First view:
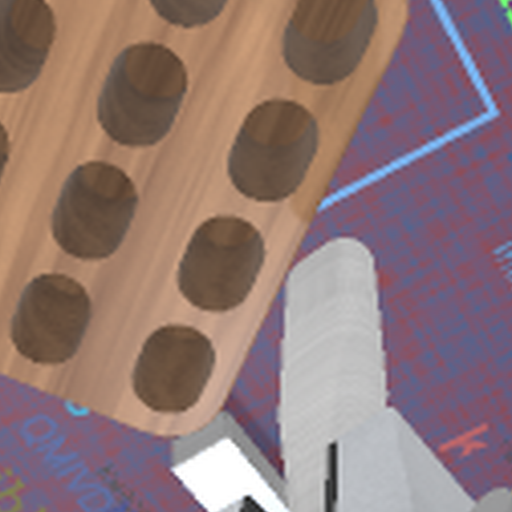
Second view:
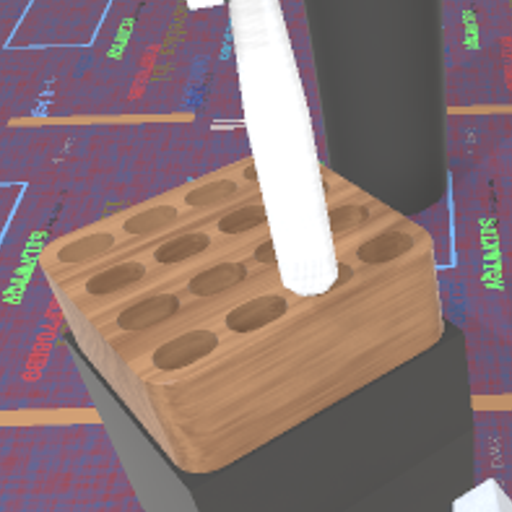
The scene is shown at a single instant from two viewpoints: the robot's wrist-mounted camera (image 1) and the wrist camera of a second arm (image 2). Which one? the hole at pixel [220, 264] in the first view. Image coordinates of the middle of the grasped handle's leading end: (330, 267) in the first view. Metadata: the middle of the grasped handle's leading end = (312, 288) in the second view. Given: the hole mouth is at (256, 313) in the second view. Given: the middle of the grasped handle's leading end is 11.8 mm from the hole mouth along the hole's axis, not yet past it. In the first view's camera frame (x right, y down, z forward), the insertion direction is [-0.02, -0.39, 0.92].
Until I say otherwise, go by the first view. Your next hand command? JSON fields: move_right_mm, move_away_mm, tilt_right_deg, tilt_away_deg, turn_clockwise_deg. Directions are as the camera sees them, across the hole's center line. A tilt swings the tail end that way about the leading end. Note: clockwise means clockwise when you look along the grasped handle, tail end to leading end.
{"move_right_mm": -20.3, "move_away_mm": 7.0, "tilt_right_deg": 0, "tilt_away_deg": 2, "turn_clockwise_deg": -29}
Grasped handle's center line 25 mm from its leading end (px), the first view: (331, 322)
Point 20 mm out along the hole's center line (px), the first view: (211, 307)
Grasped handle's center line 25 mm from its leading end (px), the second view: (297, 216)
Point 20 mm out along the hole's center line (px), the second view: (241, 260)
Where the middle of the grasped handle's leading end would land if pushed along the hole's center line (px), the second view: (320, 319)
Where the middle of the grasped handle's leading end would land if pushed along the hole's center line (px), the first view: (330, 243)
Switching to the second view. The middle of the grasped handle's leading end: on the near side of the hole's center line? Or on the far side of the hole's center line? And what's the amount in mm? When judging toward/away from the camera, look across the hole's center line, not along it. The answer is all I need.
11 mm to the near side
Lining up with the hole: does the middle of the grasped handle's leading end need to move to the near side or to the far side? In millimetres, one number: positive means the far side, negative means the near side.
11
